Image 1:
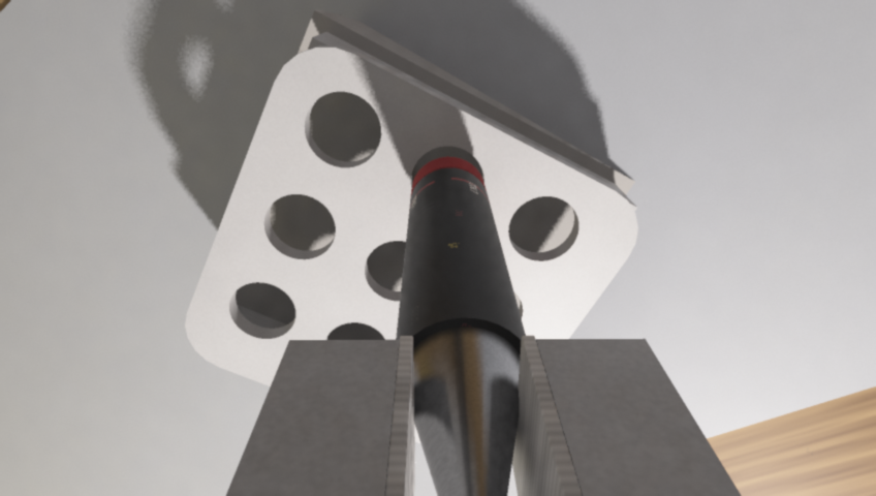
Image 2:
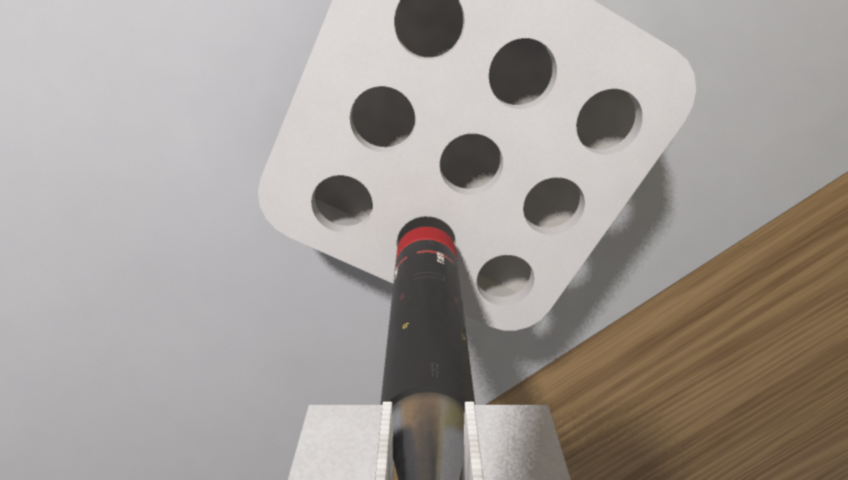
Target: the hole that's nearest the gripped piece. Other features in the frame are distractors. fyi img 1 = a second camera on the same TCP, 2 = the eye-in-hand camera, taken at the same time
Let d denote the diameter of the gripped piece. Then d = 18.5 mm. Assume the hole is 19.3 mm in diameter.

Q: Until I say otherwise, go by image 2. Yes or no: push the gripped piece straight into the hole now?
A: Yes. It's lined up and straight, so guide it straight in.
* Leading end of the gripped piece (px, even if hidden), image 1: [448, 191]
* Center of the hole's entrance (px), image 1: [447, 182]
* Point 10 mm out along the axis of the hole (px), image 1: [448, 195]
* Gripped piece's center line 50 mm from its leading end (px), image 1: [456, 289]
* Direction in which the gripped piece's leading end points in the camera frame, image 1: [-0.01, -0.42, 0.91]
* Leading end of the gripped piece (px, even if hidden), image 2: [426, 252]
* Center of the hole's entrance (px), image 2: [426, 243]
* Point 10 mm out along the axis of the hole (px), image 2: [426, 257]
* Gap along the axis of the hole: 7 mm
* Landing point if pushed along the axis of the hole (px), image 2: [426, 243]
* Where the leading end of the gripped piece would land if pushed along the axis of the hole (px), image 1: [447, 182]

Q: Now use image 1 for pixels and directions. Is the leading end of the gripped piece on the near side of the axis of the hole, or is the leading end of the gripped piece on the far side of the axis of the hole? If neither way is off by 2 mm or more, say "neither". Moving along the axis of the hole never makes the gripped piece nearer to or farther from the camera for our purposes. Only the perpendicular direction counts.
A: neither
